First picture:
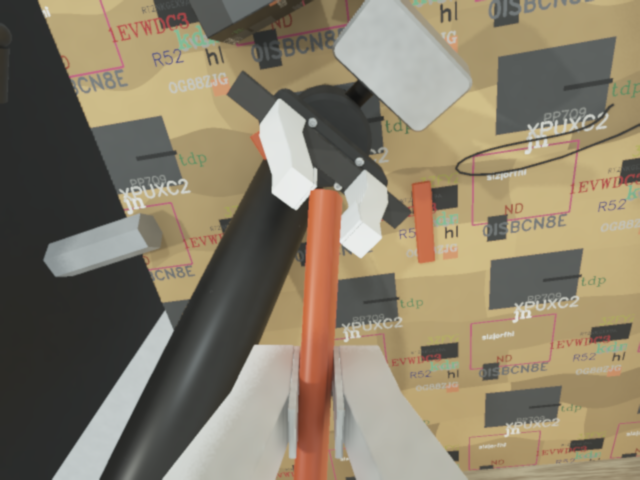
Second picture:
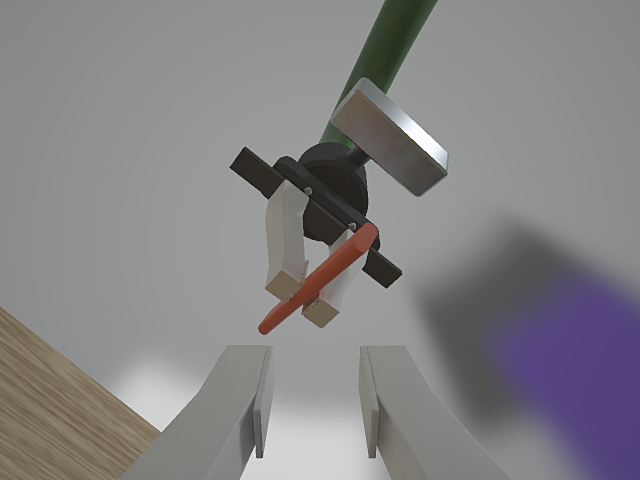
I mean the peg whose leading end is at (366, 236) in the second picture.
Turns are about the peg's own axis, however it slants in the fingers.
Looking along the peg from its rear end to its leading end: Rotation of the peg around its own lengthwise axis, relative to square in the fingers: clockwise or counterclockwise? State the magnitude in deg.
counterclockwise, 10.0°
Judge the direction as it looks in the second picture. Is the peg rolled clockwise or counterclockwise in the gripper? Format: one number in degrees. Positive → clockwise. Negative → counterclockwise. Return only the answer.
10.0
